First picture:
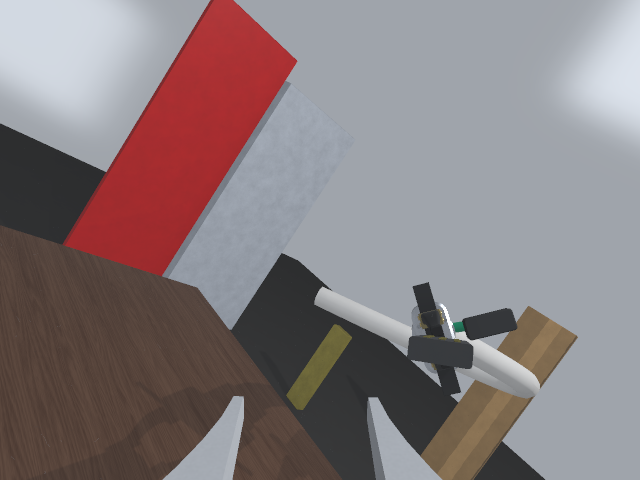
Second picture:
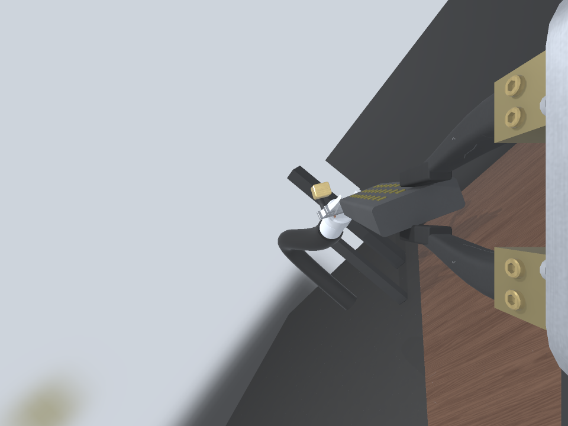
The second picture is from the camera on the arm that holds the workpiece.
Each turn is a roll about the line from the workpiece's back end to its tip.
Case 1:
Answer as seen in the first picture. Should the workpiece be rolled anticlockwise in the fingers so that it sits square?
Yes
